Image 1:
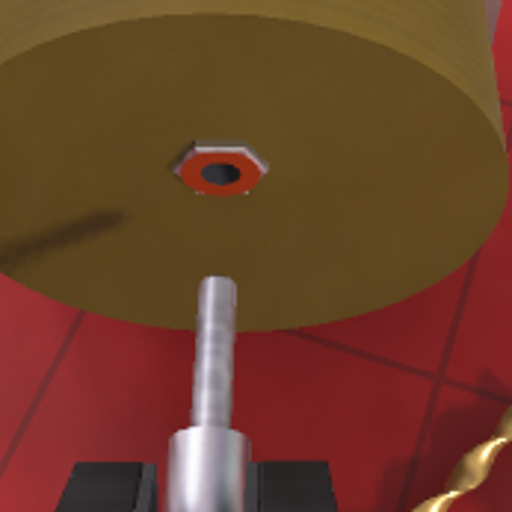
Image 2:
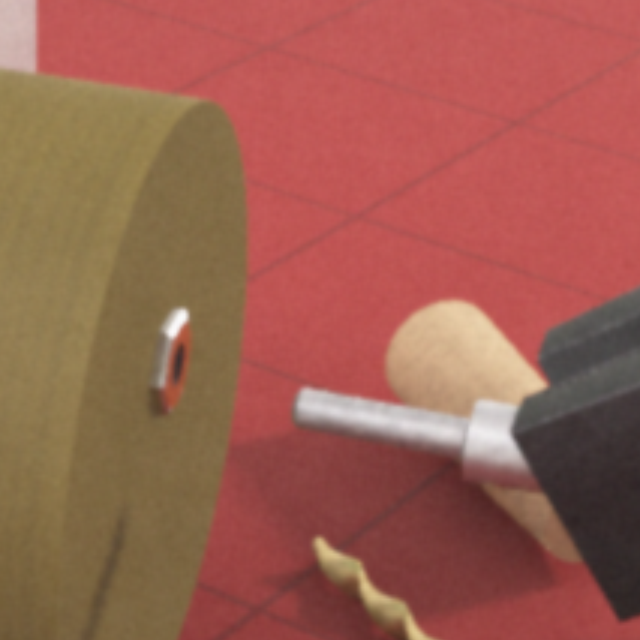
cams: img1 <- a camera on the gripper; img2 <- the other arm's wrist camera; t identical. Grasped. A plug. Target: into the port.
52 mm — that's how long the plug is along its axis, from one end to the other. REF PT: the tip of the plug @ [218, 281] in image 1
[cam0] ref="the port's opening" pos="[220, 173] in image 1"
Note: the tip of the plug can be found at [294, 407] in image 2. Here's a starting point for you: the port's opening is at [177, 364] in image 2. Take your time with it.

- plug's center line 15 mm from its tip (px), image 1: [211, 413]
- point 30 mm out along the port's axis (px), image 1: [211, 430]
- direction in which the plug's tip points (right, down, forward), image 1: [0.00, -0.80, 0.61]
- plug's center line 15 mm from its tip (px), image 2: [441, 434]
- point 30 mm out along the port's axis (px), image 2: [472, 416]
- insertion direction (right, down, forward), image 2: [-0.97, -0.19, 0.18]
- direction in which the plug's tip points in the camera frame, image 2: [-0.96, -0.20, 0.19]
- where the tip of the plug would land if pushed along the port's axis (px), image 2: [176, 386]
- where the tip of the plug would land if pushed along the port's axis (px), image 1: [221, 186]
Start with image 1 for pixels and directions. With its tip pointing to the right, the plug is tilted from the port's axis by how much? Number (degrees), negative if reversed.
1
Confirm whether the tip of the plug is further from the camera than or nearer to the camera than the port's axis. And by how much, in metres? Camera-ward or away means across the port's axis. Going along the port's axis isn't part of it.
0.0025 m further
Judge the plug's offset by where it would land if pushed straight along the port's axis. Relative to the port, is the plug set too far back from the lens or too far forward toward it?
Too far back from the lens, 2.5 mm.
